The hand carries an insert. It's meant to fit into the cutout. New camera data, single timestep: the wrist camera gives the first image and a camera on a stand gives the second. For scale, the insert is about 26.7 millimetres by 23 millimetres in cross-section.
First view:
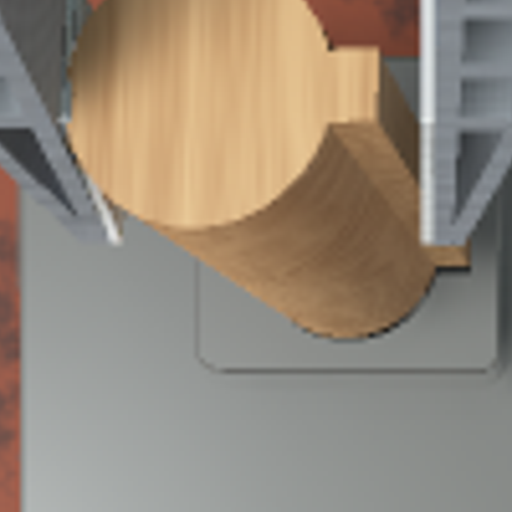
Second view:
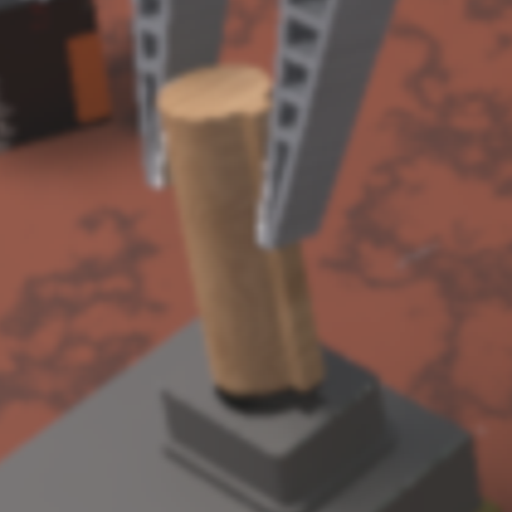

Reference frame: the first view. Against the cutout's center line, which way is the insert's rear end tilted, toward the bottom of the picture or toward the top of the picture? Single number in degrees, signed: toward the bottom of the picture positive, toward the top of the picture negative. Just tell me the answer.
-5
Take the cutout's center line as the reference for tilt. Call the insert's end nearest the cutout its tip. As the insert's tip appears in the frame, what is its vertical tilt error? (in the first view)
Tip tilted down
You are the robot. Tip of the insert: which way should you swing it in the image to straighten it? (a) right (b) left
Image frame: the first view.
b
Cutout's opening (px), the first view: [348, 248]
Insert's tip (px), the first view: [346, 244]
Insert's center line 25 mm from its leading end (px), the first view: [302, 198]
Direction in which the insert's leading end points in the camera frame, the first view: [0.15, 0.06, 0.99]
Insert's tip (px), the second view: [265, 363]
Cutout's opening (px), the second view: [268, 379]
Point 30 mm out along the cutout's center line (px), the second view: [249, 270]
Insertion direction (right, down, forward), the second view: [0.08, 0.83, 0.55]
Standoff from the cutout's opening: 5 mm
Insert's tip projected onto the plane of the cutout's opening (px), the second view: [268, 379]
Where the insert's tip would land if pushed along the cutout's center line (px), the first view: [348, 248]
